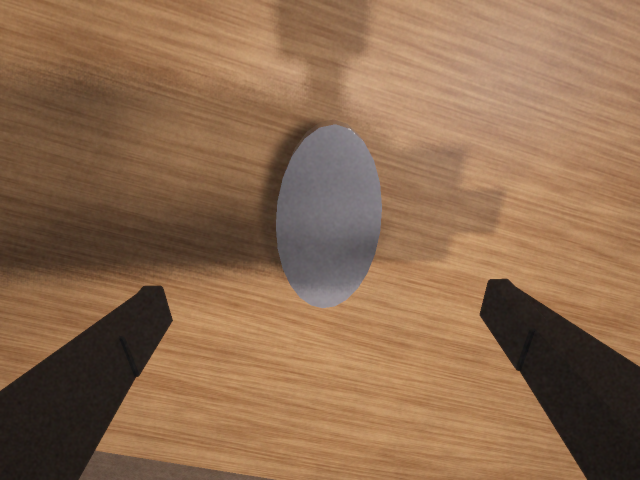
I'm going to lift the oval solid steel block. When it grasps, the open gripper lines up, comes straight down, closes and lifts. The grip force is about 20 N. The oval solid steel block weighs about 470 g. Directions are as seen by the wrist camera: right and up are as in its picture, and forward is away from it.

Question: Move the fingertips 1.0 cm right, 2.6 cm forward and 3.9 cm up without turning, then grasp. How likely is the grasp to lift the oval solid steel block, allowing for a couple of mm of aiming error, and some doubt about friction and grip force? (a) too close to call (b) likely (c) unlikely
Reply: c

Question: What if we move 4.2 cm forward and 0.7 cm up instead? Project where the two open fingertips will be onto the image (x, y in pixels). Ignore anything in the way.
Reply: (209, 272) and (438, 267)

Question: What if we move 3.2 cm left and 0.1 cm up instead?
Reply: (76, 302) and (389, 296)

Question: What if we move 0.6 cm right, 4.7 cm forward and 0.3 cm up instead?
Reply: (225, 278) and (446, 274)

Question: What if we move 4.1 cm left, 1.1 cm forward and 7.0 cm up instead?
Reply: (76, 115) and (361, 108)
